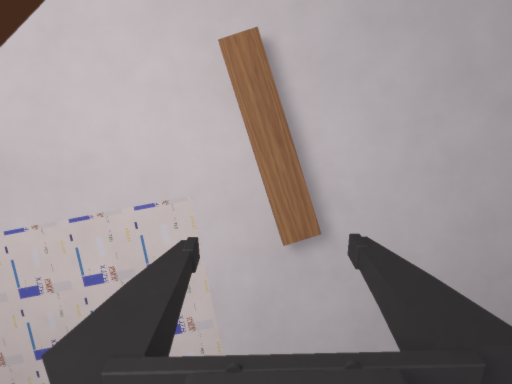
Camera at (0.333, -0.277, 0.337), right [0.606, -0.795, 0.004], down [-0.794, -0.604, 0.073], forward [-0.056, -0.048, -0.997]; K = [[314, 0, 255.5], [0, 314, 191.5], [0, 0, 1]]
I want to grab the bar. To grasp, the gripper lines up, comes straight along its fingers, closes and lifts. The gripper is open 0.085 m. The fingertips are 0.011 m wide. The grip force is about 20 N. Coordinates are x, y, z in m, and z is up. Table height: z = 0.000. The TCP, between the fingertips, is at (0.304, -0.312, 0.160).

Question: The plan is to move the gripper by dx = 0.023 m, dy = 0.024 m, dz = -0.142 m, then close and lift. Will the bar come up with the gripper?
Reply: No.

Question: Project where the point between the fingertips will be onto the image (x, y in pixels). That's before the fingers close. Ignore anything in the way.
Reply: (260, 180)

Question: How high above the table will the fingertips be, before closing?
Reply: 0.018 m

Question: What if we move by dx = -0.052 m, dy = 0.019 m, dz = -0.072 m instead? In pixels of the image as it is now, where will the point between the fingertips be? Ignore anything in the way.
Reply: (210, 260)

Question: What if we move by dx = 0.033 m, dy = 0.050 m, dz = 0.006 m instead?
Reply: (238, 145)
